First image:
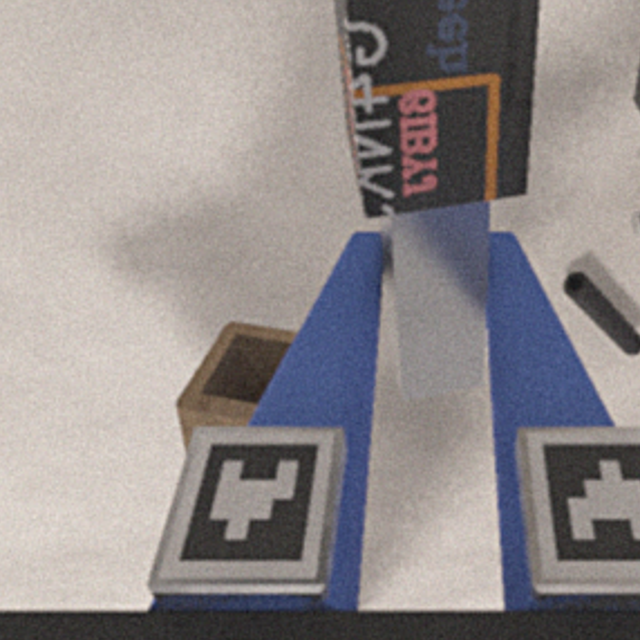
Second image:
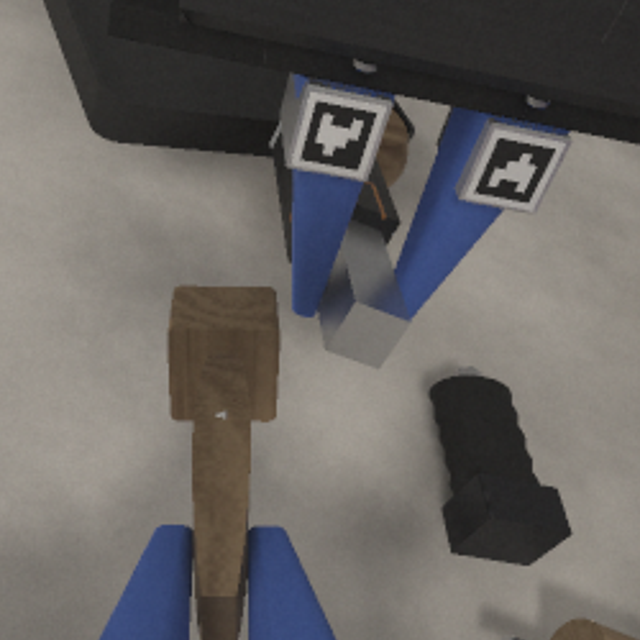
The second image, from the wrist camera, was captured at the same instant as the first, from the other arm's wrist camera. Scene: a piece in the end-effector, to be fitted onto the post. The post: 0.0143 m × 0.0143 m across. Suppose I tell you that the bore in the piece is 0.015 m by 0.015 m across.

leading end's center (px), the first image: (256, 368)
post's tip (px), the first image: (434, 360)
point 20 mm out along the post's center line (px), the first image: (436, 429)
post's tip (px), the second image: (367, 336)
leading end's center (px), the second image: (224, 330)
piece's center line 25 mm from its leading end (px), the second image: (223, 395)
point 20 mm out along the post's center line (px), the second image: (382, 392)
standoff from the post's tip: 4.0 mm
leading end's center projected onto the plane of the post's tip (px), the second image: (224, 320)
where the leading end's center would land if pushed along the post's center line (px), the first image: (253, 354)

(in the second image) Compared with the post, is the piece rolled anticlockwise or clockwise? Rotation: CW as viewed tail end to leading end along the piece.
anticlockwise

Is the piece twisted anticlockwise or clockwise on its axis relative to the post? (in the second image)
anticlockwise

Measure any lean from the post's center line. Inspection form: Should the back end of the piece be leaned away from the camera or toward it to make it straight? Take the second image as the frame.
The back end should be leaned 5° away from the camera.

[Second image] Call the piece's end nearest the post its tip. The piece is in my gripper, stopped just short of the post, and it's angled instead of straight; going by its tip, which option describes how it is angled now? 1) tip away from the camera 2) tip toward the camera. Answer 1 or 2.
1

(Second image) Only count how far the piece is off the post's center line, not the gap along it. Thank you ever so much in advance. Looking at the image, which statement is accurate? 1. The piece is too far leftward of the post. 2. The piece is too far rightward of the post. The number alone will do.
1

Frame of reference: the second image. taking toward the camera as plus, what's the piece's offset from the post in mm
+10.2 mm

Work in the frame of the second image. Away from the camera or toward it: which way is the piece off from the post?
toward

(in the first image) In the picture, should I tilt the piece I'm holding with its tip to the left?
Yes

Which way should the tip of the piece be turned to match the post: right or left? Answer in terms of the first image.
Left
